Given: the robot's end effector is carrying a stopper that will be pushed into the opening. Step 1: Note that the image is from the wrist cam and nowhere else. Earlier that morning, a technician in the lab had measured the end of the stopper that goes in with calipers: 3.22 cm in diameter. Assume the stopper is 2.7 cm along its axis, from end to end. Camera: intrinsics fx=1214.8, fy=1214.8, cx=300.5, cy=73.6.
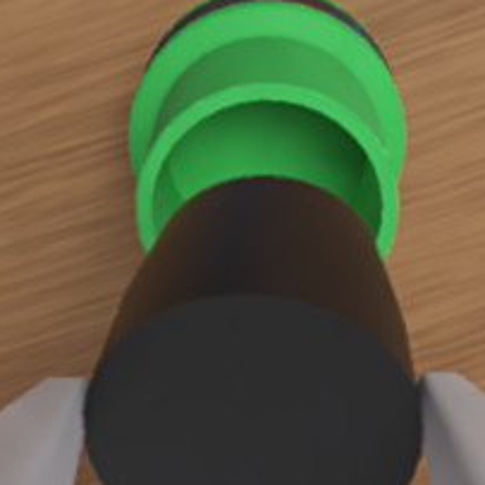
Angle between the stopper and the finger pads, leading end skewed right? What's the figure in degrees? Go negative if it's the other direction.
3
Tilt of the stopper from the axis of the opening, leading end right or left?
Right
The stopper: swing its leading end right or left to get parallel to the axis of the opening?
Left
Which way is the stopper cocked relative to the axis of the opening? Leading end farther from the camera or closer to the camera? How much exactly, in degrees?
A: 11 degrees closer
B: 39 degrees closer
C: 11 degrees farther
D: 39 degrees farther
A
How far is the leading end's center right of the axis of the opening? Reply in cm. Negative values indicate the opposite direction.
0.0
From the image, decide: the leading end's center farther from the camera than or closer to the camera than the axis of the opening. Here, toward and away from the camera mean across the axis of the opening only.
Closer
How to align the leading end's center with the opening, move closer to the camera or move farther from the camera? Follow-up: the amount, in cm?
0.3 cm farther
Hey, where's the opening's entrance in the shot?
(267, 210)
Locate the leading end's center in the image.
(267, 273)
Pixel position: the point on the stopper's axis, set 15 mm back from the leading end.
(259, 354)
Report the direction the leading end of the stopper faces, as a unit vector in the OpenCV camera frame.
[0.03, -0.44, 0.90]
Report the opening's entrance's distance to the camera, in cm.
17.4 cm
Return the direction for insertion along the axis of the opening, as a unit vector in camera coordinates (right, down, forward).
[-0.03, -0.26, 0.96]
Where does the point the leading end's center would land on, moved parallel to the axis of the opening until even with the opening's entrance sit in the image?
(267, 191)
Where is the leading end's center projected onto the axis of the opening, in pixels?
(267, 294)
